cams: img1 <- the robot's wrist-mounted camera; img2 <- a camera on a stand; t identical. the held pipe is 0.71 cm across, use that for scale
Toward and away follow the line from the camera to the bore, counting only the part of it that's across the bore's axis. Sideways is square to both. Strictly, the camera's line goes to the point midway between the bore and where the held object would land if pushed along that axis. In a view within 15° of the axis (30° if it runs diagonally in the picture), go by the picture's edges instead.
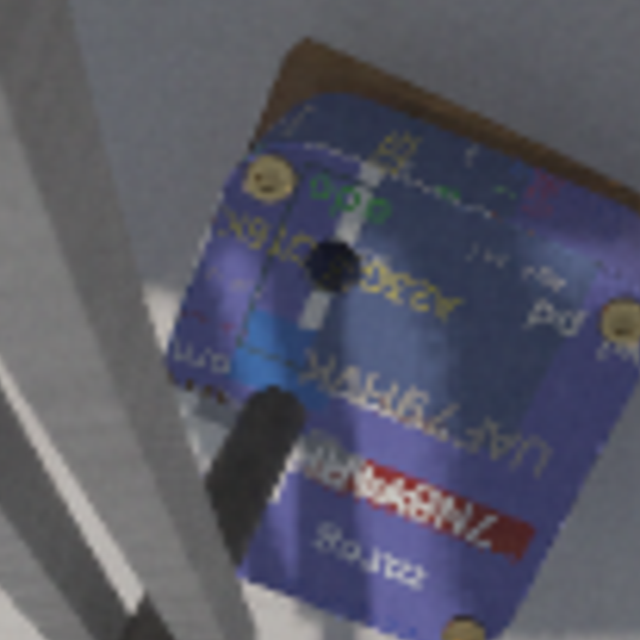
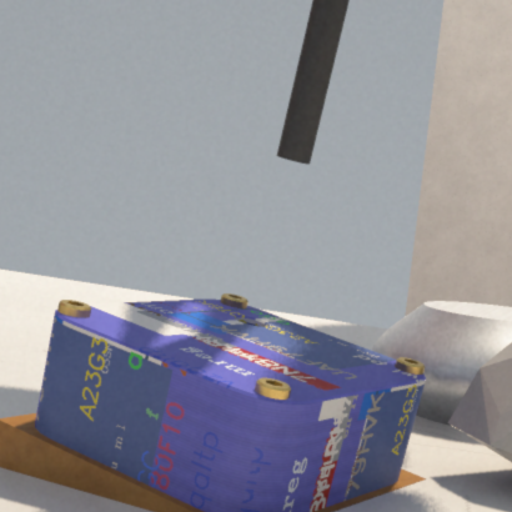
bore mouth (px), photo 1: [332, 268]
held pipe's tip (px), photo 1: [274, 415]
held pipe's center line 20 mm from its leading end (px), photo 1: [226, 509]
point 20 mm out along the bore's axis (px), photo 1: [293, 331]
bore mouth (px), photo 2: [251, 321]
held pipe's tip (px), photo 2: [293, 159]
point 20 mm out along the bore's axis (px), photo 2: [271, 231]
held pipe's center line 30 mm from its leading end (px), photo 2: [328, 11]
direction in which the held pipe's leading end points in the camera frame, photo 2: [-0.25, 0.92, 0.29]
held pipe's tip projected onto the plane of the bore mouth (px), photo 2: [255, 325]
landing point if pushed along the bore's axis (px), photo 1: [345, 288]

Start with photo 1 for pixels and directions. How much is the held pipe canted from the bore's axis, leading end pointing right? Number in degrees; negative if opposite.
-1

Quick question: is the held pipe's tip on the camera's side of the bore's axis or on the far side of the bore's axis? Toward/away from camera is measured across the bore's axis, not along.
far side

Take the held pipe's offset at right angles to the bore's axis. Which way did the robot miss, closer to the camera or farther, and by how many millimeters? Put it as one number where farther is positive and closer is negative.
+1.6 mm

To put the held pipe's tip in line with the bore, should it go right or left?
left

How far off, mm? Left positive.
-2.8 mm
